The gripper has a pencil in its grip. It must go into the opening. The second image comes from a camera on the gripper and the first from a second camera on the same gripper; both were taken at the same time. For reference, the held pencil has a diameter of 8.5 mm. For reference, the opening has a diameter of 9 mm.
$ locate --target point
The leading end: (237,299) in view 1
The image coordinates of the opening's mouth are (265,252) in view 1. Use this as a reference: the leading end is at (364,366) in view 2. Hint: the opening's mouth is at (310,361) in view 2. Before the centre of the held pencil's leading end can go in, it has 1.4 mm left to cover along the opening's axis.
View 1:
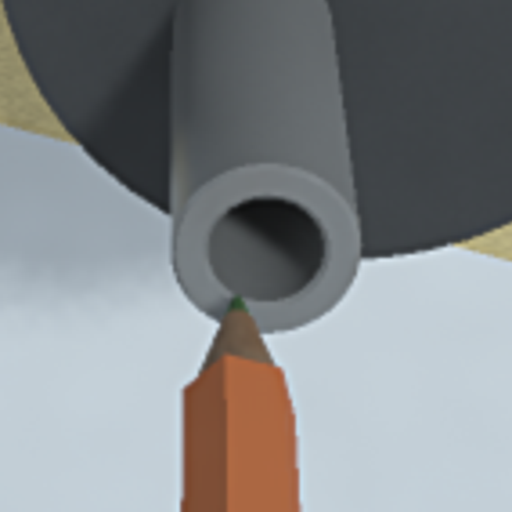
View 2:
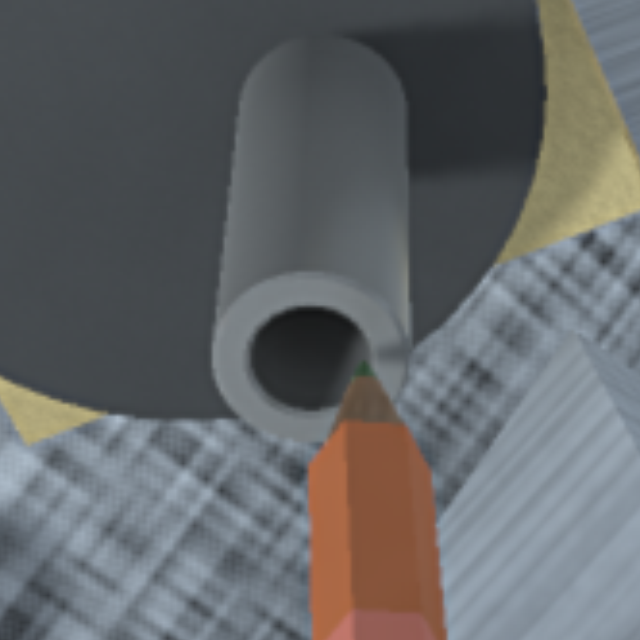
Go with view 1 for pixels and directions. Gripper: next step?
Swing the pencil's back end 2° closer to the camera, pivoting on its leading end. Move the pencil 2.4 mm right and 3.2 mm closer to the camera. Then push it straight in.
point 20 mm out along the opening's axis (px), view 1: (274,388)
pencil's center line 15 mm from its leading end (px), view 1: (239,409)
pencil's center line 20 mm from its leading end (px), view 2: (372,516)
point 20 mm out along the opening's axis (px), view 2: (303,515)
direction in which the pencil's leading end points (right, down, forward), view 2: [-0.03, -0.47, 0.88]
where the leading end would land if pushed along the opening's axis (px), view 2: (364,356)
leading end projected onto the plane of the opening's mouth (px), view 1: (236,290)
